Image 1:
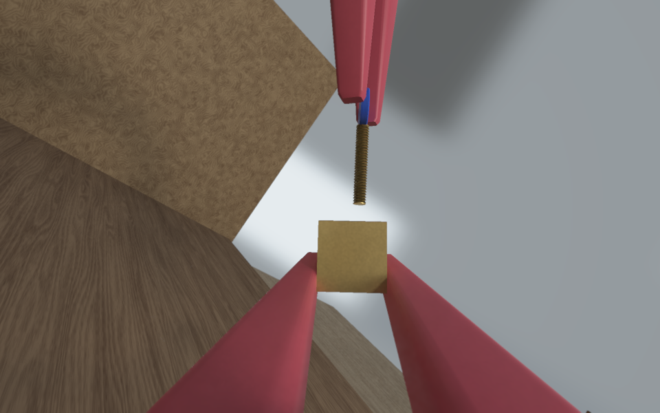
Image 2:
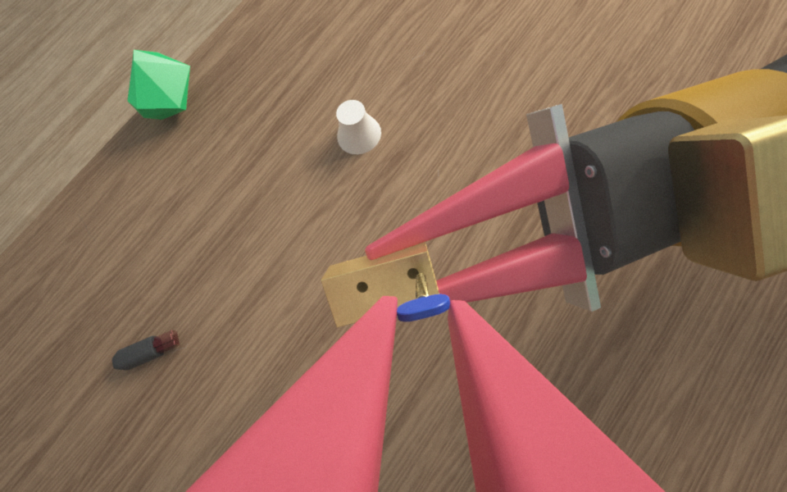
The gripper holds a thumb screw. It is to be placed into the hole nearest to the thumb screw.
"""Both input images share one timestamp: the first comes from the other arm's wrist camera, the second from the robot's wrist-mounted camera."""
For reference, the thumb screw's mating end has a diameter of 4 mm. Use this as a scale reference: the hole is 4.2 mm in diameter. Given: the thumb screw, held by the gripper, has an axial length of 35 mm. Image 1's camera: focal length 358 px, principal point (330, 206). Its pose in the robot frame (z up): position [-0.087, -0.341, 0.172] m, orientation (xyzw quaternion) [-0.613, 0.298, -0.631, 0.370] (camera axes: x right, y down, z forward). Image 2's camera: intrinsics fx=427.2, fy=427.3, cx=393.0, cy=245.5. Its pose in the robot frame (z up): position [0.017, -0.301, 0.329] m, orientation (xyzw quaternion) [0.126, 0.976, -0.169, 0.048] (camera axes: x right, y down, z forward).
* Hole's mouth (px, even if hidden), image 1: (361, 223)
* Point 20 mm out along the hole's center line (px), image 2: (414, 292)
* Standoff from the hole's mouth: 5.3 mm
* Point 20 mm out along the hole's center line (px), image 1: (362, 158)
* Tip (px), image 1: (359, 204)
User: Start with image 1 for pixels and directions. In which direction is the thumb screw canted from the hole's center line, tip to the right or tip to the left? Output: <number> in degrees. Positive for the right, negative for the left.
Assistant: -2
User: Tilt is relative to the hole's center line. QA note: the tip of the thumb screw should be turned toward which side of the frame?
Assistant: Right
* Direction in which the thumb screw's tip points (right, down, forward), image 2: [0.05, -0.20, 0.98]
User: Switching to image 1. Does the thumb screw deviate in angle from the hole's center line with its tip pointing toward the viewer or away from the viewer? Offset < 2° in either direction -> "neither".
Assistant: neither
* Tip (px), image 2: (421, 278)
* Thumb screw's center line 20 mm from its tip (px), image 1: (362, 139)
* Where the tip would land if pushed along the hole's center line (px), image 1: (359, 222)
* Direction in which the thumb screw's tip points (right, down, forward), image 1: [-0.06, 0.99, -0.15]
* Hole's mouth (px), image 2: (412, 273)
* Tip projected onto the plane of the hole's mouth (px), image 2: (420, 274)
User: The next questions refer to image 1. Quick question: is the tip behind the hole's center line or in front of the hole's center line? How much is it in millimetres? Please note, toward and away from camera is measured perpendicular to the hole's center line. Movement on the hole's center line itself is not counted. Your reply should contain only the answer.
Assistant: 2.6 mm in front
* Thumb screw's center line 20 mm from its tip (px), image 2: (422, 296)
